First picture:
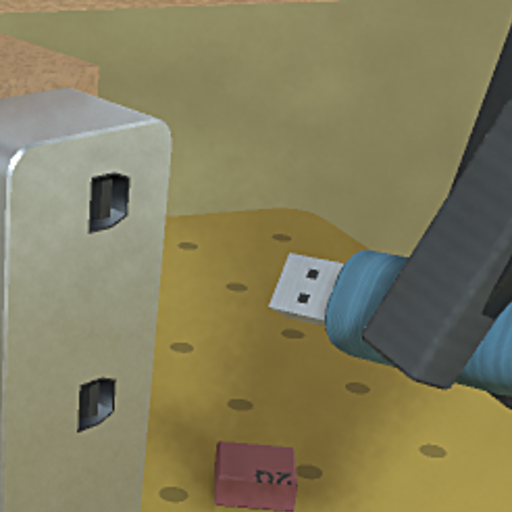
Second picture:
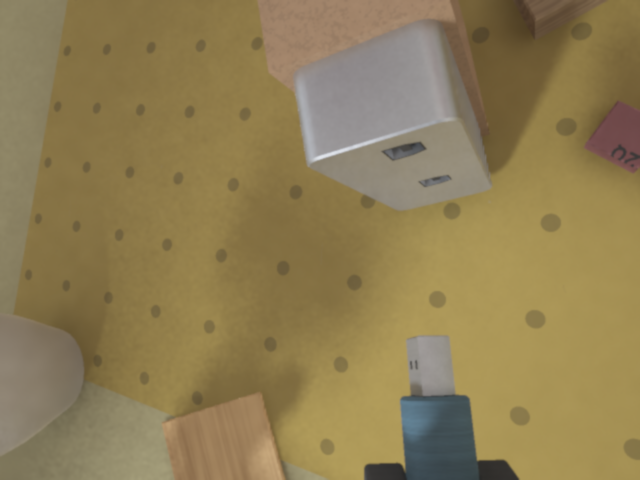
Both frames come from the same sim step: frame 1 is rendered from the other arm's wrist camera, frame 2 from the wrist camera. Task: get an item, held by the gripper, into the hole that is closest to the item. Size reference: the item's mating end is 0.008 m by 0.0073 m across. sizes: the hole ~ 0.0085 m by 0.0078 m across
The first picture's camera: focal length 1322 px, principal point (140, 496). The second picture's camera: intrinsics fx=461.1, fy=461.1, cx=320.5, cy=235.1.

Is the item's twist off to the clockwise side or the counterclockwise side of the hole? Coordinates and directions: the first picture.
clockwise
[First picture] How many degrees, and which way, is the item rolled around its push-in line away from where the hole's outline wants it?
32° clockwise.
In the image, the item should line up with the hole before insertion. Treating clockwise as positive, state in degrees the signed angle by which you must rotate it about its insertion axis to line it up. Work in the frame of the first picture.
-32°
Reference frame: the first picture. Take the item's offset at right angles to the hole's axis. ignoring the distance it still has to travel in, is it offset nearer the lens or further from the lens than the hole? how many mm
nearer the lens, 3 mm
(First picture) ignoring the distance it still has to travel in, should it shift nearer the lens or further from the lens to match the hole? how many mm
further from the lens, 3 mm
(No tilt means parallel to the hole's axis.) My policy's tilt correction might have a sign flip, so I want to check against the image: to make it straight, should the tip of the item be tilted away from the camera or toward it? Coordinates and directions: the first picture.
The tip should be tilted toward the camera.
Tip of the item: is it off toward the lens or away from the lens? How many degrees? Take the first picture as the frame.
Away from the lens, 7°
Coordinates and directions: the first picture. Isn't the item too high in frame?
No
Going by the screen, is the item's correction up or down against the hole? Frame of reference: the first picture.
The correction is up on the screen.
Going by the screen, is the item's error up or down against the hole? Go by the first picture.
The error is down on the screen.
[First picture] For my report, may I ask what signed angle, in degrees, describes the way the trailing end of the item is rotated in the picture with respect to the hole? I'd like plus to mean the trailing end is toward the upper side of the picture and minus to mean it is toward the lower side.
+8°
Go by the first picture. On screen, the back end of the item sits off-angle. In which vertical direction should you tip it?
Down
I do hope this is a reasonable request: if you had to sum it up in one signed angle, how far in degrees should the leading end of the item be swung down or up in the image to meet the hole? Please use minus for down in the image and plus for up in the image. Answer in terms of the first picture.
+8°
